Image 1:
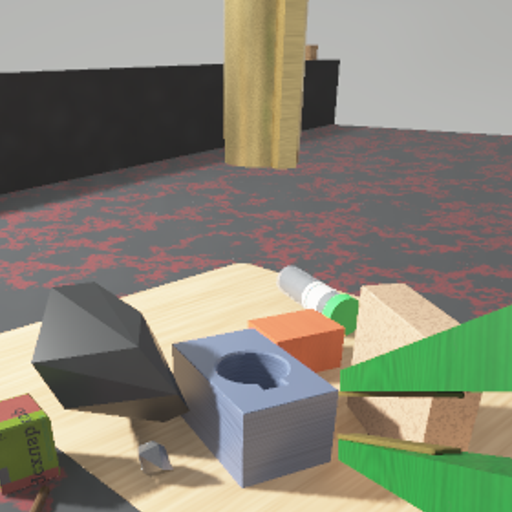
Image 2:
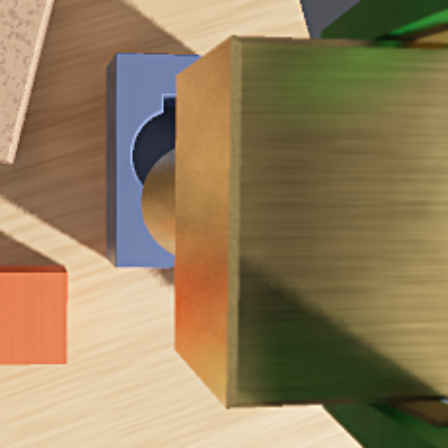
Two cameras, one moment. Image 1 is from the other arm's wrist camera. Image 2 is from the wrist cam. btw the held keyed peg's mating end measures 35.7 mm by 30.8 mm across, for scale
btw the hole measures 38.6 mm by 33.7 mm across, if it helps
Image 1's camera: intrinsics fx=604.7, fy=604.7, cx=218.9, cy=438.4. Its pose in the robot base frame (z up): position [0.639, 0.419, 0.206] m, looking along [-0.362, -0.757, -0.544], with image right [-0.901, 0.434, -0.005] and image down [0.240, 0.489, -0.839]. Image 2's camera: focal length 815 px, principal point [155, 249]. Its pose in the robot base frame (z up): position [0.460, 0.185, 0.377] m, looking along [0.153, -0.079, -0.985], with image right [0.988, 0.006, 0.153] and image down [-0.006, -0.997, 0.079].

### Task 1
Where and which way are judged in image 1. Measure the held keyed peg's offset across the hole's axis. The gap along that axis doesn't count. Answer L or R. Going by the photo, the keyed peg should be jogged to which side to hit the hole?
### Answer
L
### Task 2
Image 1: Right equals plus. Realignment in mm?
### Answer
-1.4 mm
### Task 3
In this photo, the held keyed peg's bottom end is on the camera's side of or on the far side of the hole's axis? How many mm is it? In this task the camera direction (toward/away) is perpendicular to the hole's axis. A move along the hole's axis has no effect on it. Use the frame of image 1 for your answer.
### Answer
Far side, 18.0 mm
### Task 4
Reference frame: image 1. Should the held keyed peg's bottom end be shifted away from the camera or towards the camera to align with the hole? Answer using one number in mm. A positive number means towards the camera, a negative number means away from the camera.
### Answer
+18.0
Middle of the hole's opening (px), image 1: [252, 366]
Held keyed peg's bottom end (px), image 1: [261, 161]
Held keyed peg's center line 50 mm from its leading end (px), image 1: [265, 14]
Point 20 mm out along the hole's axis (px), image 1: [253, 326]
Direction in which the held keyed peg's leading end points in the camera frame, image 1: [0.01, 0.84, 0.54]
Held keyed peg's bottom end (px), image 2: [198, 202]
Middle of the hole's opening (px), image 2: [178, 156]
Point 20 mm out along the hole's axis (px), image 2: [188, 154]
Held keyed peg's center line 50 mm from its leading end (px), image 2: [249, 207]
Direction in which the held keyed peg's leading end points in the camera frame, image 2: [-0.15, -0.08, 0.98]
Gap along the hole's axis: 85.4 mm
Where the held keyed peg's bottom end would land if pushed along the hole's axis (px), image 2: [151, 197]
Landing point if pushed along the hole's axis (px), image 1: [255, 350]
